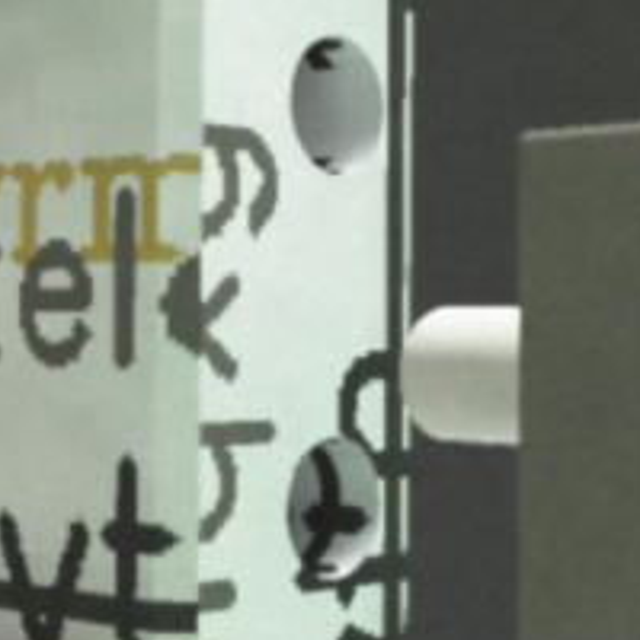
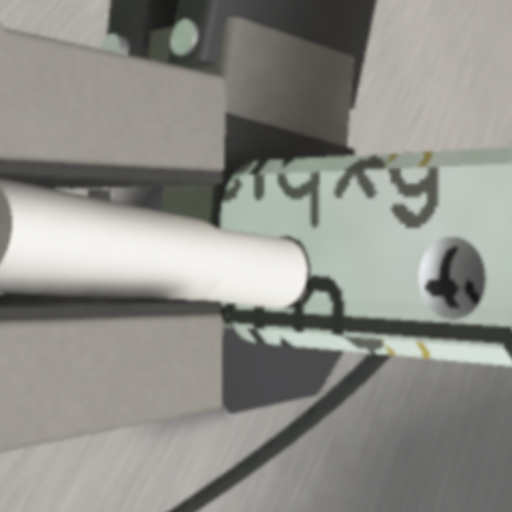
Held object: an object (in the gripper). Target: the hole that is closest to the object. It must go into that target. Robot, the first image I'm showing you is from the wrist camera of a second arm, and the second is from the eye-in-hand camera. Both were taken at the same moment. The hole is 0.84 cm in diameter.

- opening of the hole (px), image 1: [334, 507]
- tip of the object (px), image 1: [443, 374]
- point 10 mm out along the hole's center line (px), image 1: [468, 519]
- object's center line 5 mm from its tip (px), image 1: [509, 376]
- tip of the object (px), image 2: [282, 273]
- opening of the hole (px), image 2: [284, 272]
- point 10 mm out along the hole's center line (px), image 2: [218, 272]
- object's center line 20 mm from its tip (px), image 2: [135, 254]
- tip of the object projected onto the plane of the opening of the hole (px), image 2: [336, 273]
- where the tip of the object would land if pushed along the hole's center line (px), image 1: [334, 370]
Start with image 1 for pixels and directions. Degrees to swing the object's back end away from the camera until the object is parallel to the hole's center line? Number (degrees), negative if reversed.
6
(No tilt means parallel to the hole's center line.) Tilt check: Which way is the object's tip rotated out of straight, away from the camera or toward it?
The tip is rotated 6° away from the camera.
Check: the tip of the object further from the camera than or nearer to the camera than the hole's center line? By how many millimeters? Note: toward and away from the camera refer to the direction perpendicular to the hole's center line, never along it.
1 mm nearer
